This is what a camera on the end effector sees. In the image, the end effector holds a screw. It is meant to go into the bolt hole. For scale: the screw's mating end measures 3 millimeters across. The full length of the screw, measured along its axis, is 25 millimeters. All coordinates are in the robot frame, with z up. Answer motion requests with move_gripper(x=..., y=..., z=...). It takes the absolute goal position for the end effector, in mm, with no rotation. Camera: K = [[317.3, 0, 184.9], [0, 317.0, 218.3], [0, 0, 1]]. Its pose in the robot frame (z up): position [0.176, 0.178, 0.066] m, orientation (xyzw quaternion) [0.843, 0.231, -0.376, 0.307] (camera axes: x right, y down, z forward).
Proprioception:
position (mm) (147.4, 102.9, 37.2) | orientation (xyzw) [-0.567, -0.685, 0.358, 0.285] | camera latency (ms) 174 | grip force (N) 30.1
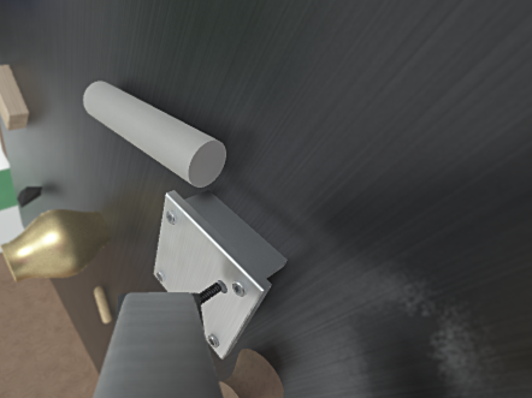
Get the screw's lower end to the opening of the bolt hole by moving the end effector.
move_gripper(x=147.0, y=100.0, z=34.5)
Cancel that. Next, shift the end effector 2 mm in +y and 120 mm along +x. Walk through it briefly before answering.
Now at (147.4, 102.9, 37.2)
Move by (120.0, 2.0, 0.0)
x: 147.4 + 120.0 = 267.4
y: 102.9 + 2.0 = 104.9
z: 37.2 + 0.0 = 37.2
So: move_gripper(x=267.4, y=104.9, z=37.2)
